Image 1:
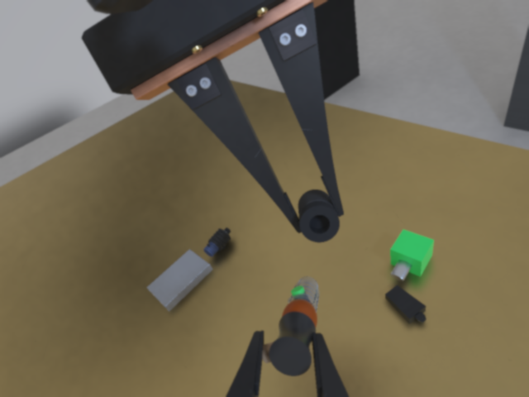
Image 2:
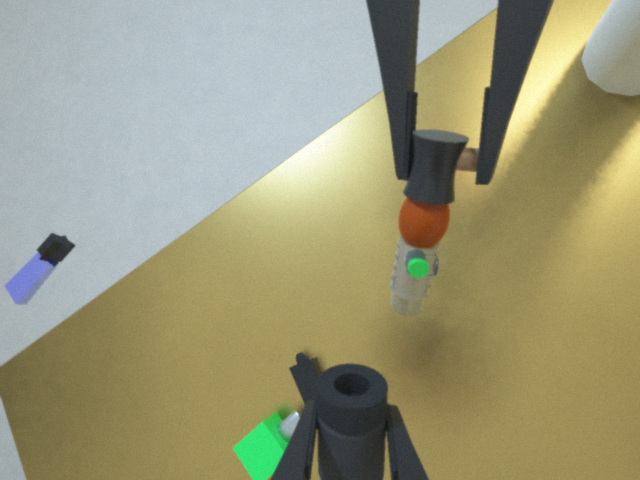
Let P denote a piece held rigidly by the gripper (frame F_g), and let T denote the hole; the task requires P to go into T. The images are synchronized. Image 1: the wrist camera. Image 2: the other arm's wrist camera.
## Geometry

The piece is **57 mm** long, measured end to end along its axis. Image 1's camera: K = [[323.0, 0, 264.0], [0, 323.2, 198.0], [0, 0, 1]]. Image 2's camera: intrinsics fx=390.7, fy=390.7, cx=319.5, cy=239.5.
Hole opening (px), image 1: [319, 224]
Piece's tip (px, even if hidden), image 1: [307, 285]
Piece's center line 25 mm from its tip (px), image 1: [301, 310]
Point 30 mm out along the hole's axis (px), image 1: [325, 250]
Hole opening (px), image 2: [351, 384]
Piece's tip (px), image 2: [405, 306]
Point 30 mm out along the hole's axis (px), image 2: [353, 289]
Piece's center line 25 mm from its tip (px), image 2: [419, 240]
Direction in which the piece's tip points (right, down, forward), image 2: [-0.06, 0.88, 0.46]
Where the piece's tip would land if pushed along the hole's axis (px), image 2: [403, 345]
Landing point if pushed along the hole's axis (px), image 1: [306, 270]

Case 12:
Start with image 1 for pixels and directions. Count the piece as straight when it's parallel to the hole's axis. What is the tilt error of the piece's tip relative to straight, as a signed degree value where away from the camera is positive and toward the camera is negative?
+9°

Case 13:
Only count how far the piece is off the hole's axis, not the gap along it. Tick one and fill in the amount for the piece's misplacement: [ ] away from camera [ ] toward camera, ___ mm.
Away from camera, 26.1 mm

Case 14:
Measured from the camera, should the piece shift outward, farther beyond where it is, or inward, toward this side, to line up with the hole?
Inward

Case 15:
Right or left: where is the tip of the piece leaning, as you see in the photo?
right

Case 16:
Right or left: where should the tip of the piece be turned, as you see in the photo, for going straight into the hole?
left

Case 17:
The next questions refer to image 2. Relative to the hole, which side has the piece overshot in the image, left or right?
Right

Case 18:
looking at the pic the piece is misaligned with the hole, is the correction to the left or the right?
to the left

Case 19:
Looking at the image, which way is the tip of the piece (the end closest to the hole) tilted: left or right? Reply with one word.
left
